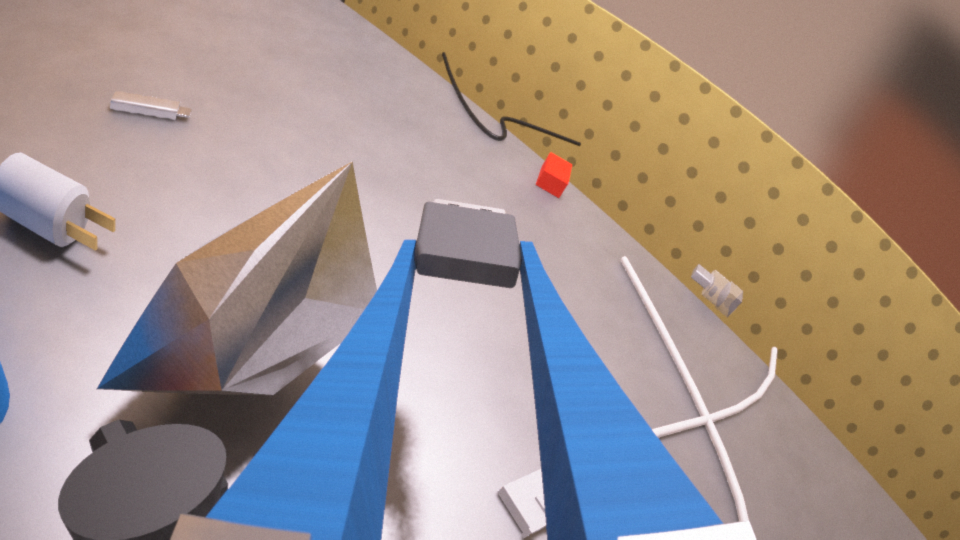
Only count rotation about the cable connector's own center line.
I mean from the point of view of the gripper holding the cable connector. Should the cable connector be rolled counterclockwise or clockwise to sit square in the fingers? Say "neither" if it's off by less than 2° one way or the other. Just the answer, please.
Counterclockwise
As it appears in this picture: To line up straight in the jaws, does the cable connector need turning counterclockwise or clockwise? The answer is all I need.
Counterclockwise
